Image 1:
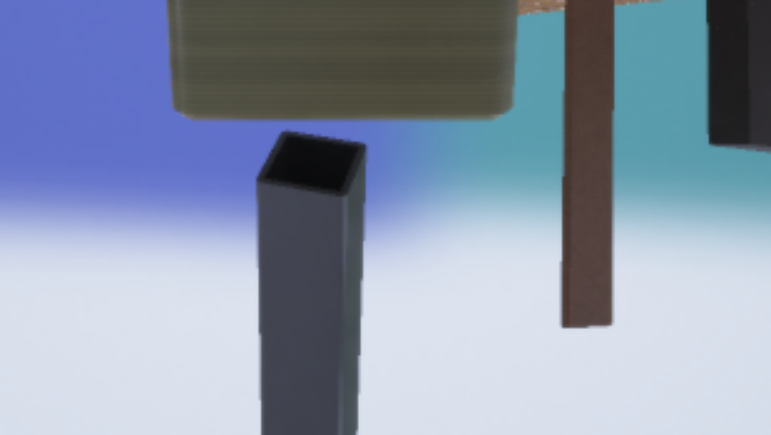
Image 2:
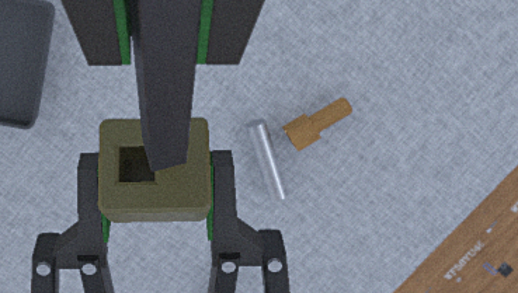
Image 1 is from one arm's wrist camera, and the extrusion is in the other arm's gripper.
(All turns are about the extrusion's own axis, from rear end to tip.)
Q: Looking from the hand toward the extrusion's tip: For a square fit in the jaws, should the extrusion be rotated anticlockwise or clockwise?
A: Clockwise

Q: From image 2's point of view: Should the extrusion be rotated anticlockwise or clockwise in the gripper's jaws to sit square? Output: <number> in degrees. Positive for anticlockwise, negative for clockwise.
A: -15

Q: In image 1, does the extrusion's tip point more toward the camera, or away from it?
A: Toward

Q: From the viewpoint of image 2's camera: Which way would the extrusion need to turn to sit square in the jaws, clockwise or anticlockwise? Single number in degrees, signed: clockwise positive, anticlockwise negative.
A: 15

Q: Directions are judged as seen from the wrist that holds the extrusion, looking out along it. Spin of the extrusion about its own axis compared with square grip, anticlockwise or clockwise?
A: Anticlockwise

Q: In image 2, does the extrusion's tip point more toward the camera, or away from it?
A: Away
